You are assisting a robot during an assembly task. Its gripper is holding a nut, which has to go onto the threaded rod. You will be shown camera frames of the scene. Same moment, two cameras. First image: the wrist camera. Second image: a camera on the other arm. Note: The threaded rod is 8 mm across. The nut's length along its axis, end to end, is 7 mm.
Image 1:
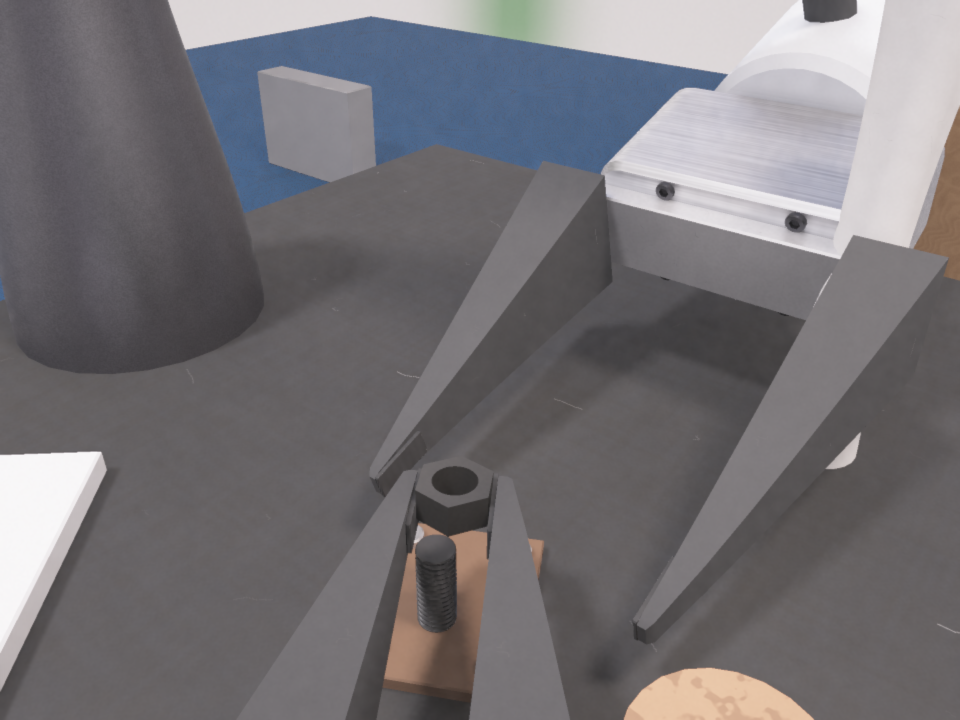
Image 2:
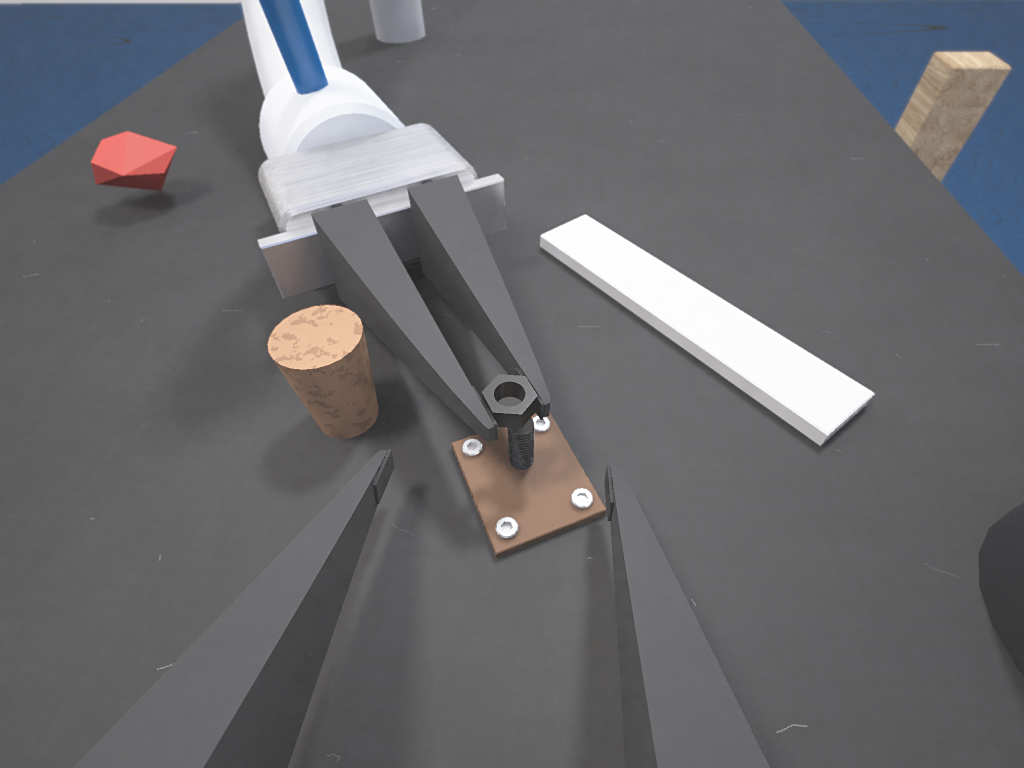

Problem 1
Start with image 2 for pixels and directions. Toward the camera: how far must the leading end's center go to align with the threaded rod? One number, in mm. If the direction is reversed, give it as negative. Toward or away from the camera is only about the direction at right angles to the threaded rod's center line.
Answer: -2.0
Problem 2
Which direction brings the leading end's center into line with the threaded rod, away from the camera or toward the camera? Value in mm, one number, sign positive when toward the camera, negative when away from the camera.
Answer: -2.0
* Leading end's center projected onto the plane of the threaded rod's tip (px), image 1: (455, 547)
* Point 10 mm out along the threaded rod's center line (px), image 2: (520, 401)
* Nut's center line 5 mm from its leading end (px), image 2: (509, 397)
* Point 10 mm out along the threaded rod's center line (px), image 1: (434, 508)
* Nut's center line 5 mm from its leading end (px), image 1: (454, 488)
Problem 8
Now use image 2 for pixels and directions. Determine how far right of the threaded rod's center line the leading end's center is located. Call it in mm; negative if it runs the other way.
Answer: -3.0
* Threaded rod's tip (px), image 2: (520, 423)
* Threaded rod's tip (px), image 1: (435, 548)
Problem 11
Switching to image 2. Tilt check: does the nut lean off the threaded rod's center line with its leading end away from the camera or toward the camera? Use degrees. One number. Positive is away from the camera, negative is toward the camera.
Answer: 2
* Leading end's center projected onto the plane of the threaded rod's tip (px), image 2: (510, 429)
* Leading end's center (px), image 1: (454, 510)
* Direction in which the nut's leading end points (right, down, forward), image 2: [0.01, 0.63, 0.78]
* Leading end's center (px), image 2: (509, 409)
